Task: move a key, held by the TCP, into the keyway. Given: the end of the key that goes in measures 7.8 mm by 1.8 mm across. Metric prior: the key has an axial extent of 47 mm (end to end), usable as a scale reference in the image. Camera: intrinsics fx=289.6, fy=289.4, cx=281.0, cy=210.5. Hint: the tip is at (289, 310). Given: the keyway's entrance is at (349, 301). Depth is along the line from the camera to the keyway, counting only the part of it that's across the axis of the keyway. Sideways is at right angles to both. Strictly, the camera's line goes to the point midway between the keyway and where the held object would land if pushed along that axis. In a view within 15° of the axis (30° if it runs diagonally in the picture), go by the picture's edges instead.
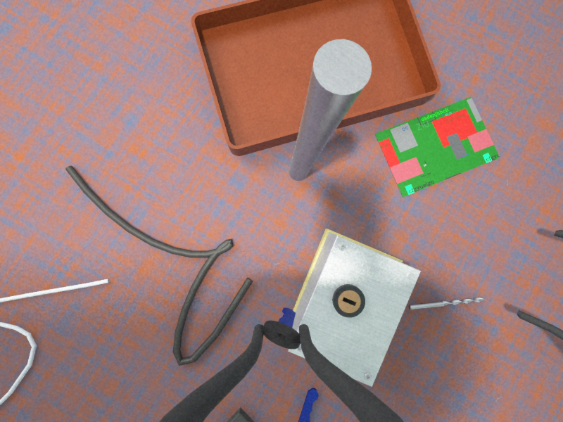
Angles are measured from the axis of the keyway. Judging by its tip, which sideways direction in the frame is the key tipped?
Right
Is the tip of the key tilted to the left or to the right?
The tip is tilted to the right.
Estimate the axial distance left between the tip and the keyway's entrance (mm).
2.6
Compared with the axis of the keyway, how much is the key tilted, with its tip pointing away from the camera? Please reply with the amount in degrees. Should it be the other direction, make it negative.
5
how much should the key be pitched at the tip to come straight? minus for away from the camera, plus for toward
+5°
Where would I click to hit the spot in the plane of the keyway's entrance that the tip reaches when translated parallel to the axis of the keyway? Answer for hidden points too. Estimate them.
(289, 308)
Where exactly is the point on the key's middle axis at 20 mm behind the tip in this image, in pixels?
(285, 321)
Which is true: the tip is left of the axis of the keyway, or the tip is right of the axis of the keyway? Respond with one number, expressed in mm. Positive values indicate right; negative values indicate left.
-35.2
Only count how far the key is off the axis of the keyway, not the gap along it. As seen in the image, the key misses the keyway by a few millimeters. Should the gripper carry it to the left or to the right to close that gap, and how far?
To the right, 35.2 mm
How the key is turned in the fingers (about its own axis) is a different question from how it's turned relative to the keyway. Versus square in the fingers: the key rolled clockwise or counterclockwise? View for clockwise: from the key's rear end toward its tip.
clockwise
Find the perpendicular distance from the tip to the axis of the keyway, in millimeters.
36.5
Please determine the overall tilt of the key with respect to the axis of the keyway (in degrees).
7
